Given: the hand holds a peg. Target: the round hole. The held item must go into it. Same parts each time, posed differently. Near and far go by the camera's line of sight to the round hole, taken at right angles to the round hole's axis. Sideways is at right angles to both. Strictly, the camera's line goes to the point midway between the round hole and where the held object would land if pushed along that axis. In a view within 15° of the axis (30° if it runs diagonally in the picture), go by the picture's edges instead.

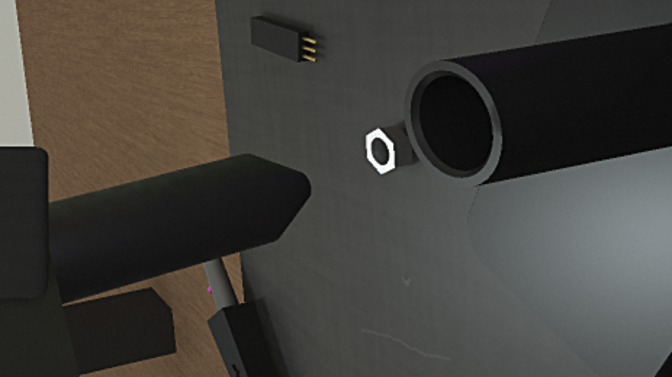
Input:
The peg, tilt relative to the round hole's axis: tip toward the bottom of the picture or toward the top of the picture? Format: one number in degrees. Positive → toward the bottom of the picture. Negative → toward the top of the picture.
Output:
-3.6

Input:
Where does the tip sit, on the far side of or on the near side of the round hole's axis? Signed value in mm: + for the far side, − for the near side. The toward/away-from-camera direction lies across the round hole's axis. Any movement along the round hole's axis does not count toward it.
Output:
7.2

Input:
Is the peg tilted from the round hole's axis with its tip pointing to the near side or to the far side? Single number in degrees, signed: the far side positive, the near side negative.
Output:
4.8

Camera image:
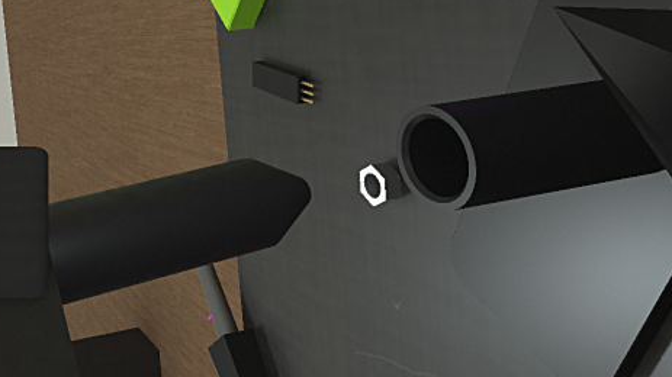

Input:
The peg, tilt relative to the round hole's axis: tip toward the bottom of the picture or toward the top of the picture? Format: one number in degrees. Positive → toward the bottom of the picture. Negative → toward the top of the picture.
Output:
-3.9

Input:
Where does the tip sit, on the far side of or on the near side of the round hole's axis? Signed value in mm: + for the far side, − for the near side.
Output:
-10.1

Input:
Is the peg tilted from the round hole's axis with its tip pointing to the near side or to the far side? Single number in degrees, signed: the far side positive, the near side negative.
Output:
3.7

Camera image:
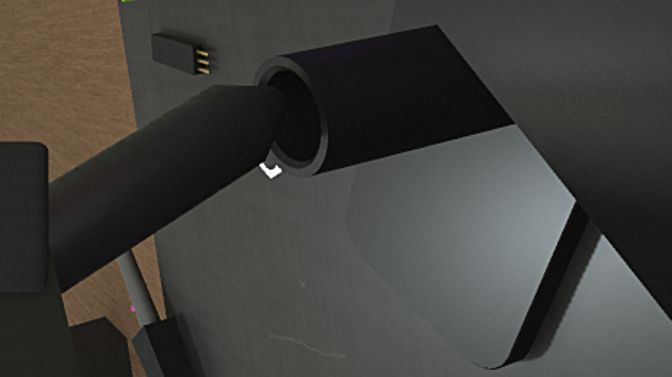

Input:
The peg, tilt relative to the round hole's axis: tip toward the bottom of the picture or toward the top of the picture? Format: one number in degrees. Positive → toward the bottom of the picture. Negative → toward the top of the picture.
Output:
-17.5

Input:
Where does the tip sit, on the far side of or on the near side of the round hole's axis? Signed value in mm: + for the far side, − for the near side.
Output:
-1.3

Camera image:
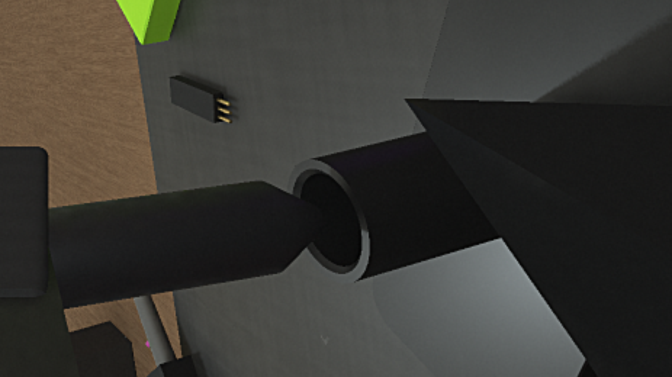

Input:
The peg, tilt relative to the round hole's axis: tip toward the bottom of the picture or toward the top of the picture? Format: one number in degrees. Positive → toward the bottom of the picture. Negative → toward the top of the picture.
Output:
5.5

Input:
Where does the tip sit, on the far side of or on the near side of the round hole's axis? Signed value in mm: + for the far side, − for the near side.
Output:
-1.7

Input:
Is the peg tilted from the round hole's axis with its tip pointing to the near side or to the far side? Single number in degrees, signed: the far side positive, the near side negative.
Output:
0.0

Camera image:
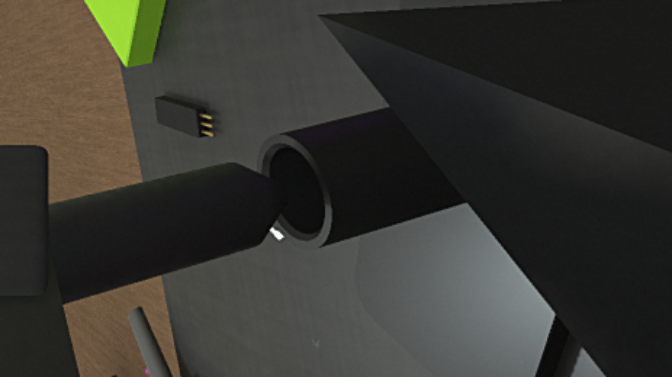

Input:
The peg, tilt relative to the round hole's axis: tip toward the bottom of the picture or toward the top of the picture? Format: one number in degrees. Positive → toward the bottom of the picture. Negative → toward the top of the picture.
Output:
0.4

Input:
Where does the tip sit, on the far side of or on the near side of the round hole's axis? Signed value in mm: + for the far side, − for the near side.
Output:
-0.1

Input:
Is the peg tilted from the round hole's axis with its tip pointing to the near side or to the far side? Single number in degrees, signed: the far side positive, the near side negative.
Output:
8.3

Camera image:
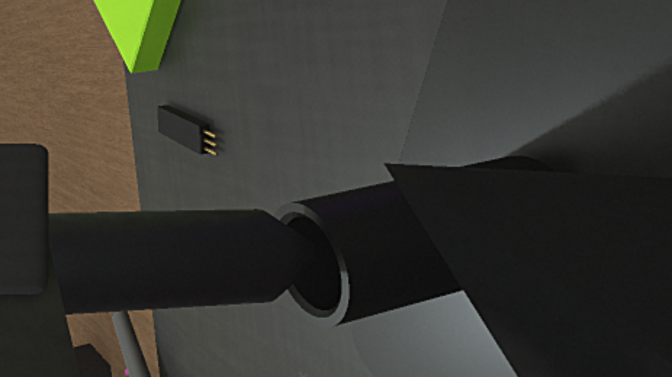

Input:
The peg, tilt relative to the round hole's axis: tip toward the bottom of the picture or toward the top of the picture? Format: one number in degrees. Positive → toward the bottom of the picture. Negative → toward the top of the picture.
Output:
9.1

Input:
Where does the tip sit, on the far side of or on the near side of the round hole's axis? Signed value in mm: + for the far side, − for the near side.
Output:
-1.9

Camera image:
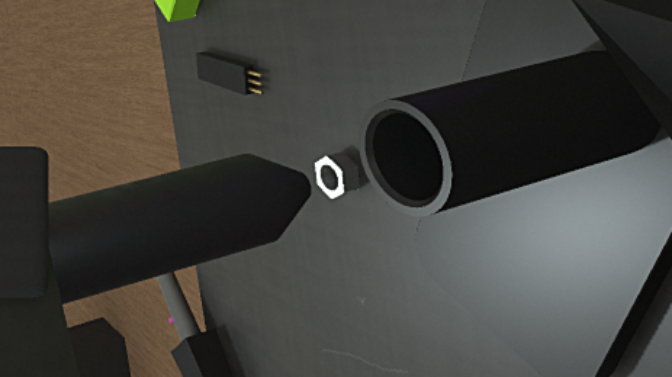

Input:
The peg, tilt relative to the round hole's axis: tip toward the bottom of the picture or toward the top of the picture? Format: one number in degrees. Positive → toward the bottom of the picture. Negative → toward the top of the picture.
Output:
0.0

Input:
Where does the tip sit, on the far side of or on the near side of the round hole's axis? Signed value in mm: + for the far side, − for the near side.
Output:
0.0

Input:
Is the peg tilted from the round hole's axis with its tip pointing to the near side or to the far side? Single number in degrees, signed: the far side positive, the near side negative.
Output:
0.0

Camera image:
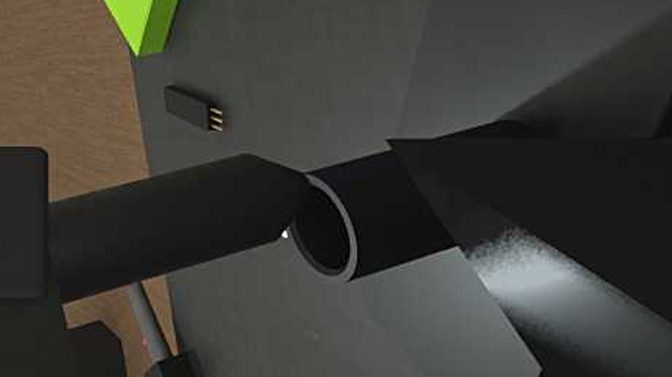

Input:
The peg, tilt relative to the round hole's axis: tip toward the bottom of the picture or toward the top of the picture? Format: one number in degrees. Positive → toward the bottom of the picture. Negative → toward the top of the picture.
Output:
0.0

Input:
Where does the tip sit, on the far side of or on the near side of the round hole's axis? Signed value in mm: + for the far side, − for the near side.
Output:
-11.1

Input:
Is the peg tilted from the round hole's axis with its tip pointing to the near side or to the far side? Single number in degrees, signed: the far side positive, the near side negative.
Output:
0.0
